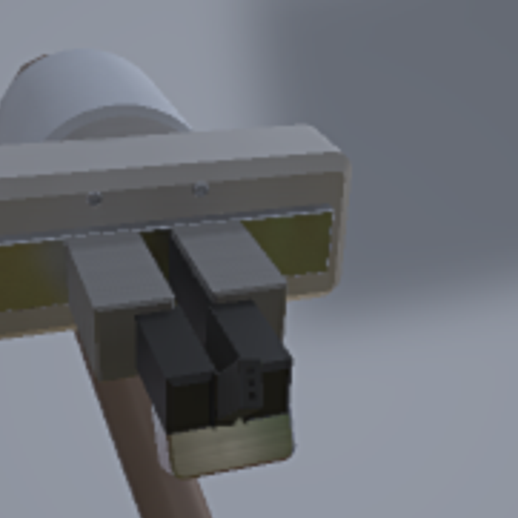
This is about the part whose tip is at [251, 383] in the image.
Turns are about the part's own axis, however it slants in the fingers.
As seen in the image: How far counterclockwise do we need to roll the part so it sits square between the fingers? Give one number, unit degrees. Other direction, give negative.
+9
